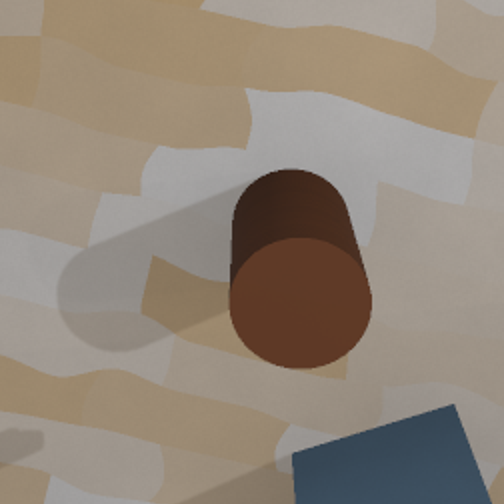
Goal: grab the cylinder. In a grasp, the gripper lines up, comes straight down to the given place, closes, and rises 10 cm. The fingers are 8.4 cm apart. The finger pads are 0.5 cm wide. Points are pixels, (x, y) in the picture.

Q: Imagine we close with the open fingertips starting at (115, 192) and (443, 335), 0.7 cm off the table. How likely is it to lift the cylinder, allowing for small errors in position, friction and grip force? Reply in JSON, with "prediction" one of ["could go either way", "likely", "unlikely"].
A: {"prediction": "could go either way"}
